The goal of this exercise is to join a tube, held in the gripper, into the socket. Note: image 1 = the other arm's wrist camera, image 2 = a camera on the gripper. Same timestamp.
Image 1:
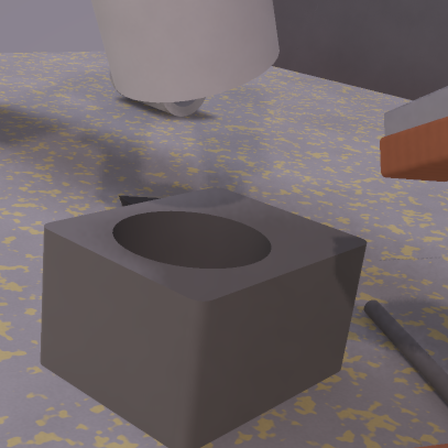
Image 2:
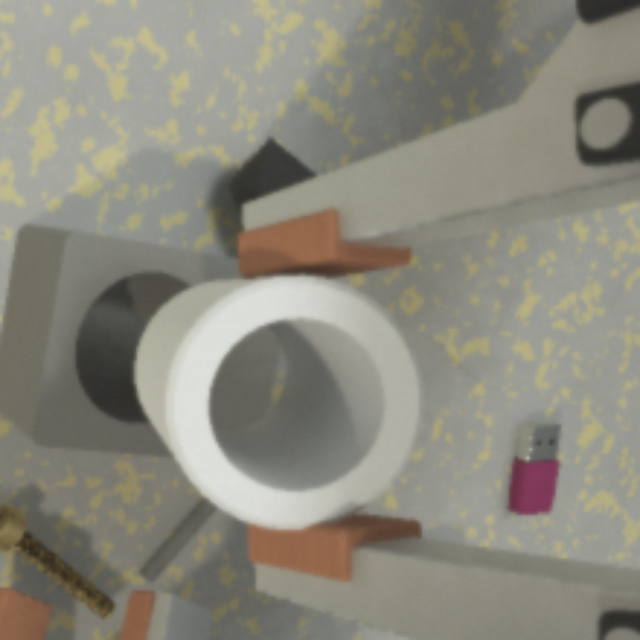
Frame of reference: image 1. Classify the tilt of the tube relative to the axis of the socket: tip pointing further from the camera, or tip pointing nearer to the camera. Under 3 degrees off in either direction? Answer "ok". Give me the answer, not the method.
further
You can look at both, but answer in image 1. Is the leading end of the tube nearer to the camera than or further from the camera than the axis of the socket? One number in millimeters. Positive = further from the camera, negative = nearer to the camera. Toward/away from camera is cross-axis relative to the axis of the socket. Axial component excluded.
0
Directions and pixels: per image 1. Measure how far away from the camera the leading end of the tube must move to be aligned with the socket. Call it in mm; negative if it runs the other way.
0
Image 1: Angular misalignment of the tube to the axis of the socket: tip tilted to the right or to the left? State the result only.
right
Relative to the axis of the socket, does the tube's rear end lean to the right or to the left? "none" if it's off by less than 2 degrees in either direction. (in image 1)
left
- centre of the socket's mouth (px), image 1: (192, 237)
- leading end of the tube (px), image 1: (195, 63)
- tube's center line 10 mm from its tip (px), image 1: (185, 15)
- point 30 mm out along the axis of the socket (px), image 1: (207, 102)
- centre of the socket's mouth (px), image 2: (147, 349)
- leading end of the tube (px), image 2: (225, 370)
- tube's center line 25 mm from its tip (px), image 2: (252, 383)
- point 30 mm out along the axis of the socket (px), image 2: (213, 375)
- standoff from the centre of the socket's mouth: 37 mm
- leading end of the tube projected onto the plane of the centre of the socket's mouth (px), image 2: (140, 338)
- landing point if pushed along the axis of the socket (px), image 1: (178, 236)
